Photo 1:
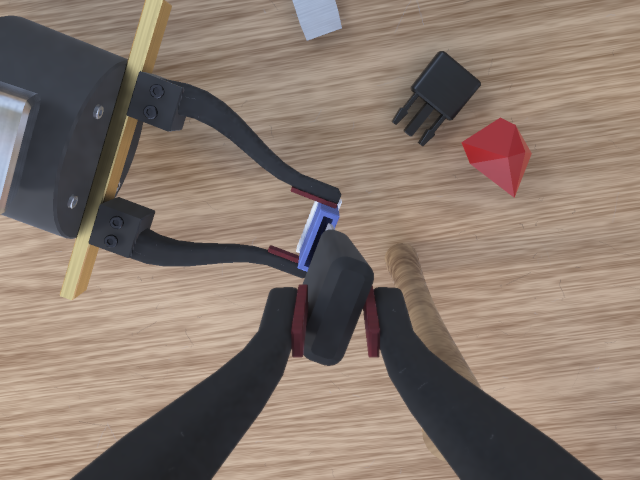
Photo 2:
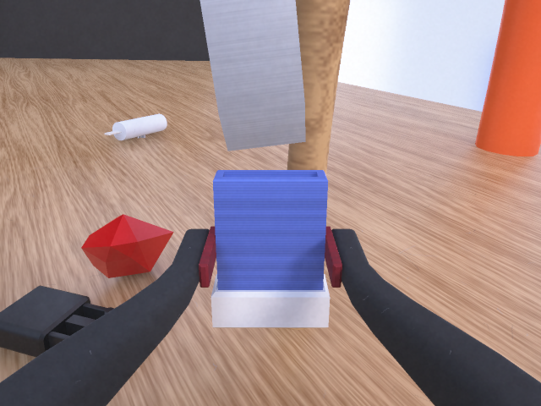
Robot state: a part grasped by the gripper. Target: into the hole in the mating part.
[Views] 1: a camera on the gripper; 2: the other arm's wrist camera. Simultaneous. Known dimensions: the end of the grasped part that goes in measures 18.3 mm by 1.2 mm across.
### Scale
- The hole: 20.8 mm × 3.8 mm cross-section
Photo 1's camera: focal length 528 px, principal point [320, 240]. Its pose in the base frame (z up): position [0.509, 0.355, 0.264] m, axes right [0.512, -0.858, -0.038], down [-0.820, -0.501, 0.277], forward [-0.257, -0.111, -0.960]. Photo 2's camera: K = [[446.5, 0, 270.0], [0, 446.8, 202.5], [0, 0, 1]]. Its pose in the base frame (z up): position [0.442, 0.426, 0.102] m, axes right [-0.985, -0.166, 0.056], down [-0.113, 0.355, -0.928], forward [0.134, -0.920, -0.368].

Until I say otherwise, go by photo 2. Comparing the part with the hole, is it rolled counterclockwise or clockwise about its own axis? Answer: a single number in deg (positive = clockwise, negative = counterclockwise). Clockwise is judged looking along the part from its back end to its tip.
0

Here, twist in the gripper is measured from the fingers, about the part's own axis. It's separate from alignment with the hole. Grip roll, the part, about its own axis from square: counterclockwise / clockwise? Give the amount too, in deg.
Clockwise, 21°

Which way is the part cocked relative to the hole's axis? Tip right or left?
Right

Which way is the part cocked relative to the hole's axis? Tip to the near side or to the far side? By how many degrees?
Far side, 1°

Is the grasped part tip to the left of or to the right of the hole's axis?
Left

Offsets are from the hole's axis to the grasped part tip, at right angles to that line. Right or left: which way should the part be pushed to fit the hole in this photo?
It should be pushed to the right.

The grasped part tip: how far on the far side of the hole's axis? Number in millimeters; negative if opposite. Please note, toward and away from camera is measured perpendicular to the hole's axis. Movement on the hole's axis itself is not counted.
0.6
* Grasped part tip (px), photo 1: [320, 245]
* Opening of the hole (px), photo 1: [318, 242]
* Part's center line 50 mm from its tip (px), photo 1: [326, 268]
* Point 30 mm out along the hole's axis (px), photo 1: [317, 264]
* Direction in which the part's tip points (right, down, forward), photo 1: [-0.03, -0.12, 0.99]
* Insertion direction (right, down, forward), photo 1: [0.00, -0.23, 0.97]
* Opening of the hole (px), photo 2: [270, 174]
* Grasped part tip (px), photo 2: [266, 146]
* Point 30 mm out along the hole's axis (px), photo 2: [270, 28]
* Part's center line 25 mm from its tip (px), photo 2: [250, 23]
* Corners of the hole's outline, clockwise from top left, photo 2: [224, 171], [316, 171], [318, 176], [222, 176]
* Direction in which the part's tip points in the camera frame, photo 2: [0.12, 0.92, 0.36]
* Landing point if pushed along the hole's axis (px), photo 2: [266, 173]
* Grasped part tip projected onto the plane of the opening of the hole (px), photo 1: [320, 241]

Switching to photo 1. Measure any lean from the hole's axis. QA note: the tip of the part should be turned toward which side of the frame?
Right

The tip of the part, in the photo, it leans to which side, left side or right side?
left

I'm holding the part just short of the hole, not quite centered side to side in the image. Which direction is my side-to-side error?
Rightward.

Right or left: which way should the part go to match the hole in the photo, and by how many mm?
Left, 0.8 mm
